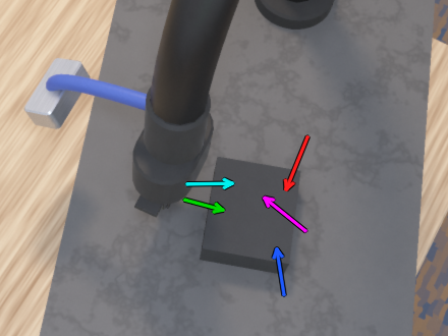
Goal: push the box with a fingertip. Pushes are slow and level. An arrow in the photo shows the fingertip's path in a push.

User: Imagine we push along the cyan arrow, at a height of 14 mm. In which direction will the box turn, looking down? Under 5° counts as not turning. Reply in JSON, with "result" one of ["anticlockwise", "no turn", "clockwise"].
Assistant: {"result": "clockwise"}
